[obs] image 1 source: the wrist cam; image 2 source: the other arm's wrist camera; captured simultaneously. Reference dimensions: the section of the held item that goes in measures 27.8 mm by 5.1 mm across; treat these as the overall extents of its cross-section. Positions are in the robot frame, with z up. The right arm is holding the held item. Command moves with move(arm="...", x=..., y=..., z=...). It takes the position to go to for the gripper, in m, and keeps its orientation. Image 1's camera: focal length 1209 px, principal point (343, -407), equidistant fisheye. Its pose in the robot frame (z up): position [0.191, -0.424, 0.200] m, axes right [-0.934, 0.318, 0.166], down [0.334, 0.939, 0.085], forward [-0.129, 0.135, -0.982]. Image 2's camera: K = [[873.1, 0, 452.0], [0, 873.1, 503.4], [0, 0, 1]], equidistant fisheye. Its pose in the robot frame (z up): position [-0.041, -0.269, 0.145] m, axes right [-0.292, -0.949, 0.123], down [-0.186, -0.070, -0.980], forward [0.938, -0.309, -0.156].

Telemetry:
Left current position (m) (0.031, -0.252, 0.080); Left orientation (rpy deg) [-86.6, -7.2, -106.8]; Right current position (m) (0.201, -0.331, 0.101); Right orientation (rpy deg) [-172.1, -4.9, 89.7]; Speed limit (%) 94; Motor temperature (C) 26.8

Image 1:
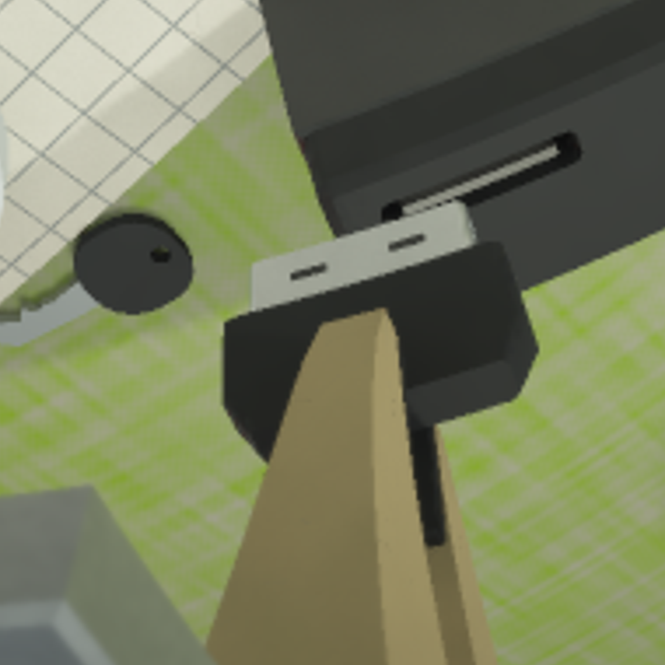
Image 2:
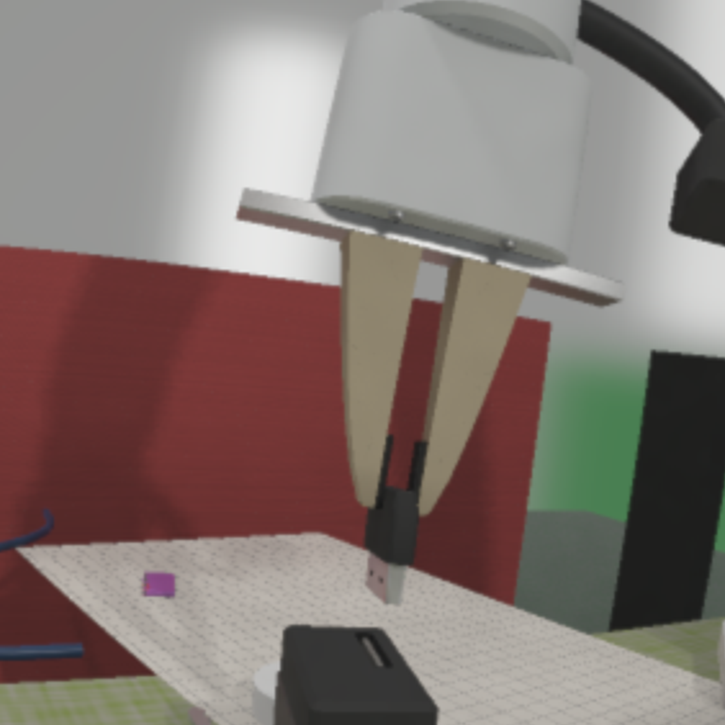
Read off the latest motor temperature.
26.8 C

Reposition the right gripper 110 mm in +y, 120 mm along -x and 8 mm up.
move(arm="right", x=0.081, y=-0.221, z=0.109)
